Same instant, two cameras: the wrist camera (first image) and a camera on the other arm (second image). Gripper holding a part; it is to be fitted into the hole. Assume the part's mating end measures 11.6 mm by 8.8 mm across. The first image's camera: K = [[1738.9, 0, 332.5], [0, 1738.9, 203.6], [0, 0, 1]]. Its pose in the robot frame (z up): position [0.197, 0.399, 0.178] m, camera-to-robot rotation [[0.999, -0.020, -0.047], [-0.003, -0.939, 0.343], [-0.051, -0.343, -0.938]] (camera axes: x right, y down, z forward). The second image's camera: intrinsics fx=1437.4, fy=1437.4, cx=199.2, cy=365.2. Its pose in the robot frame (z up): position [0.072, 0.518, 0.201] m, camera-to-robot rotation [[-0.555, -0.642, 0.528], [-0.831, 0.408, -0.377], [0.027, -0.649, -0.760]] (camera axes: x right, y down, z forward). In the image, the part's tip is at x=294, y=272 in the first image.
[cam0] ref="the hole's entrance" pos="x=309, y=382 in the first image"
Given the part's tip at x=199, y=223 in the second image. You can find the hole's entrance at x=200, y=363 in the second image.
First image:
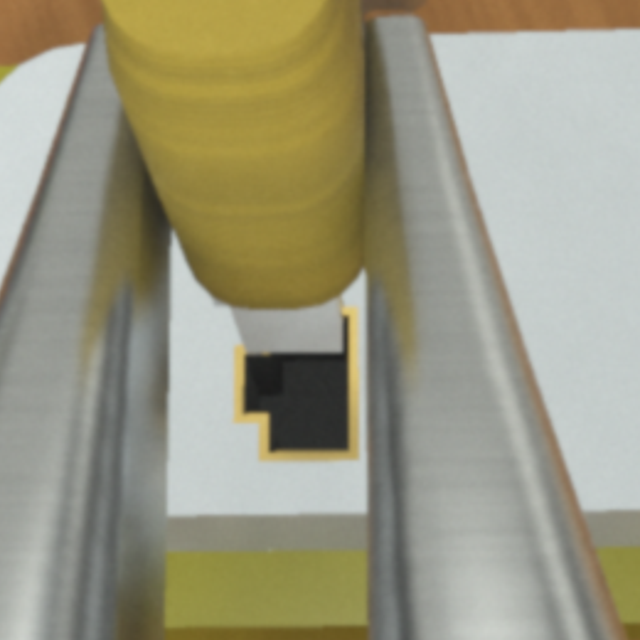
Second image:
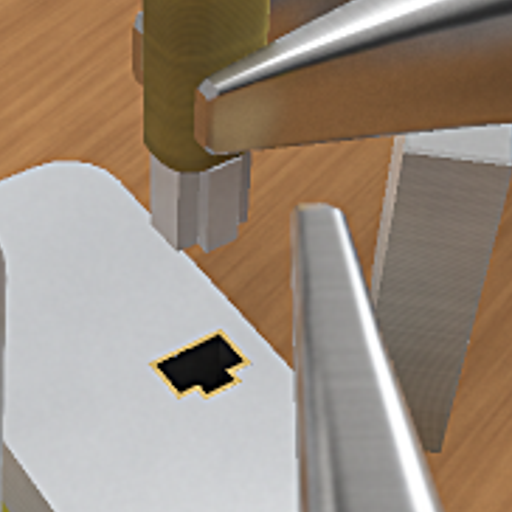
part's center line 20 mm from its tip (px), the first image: x=271, y=167
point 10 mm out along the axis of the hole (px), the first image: x=301, y=352
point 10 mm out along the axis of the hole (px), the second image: x=201, y=319
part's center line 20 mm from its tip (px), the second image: x=202, y=109
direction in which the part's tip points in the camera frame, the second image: [-0.02, 0.65, 0.76]
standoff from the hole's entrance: 29.1 mm
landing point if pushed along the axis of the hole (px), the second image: x=194, y=361
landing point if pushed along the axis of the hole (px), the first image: x=319, y=376

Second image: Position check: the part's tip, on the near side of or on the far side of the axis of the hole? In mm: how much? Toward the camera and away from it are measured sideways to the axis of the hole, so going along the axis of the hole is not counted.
0.4 mm to the far side

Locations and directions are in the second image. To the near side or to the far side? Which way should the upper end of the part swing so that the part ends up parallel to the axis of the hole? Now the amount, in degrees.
0.2° to the near side

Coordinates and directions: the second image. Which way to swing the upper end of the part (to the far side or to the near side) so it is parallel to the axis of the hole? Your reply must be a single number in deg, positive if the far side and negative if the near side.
-0.2
